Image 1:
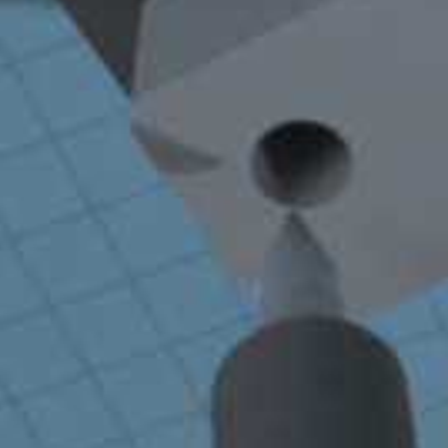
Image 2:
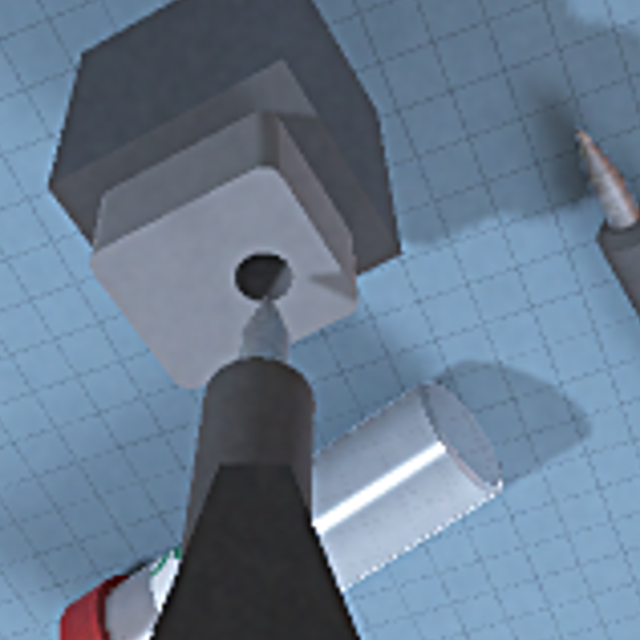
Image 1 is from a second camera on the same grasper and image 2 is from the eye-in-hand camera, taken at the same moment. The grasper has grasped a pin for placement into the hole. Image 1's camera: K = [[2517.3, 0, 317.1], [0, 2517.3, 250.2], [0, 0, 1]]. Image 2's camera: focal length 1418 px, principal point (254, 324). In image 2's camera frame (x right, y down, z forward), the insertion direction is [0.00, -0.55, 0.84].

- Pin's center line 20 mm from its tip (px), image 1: (308, 387)
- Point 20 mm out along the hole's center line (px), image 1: (299, 328)
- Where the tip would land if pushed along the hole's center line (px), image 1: (292, 172)
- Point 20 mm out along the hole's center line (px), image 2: (264, 370)
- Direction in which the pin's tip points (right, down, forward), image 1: [-0.06, -0.54, 0.84]
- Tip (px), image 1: (292, 215)
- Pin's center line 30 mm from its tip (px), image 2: (254, 454)
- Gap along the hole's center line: 0.6 cm
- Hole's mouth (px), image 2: (263, 277)
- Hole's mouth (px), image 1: (301, 164)
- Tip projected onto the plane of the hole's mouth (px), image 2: (268, 273)

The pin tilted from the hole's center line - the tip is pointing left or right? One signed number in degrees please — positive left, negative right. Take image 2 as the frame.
-3

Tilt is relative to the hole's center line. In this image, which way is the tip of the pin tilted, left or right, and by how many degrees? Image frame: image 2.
Right, 3 degrees

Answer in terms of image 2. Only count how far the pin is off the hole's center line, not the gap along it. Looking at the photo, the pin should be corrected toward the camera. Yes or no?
No

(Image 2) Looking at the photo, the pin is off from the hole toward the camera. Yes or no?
Yes

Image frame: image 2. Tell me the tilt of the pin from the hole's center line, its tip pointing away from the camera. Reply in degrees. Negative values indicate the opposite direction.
0
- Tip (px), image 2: (269, 298)
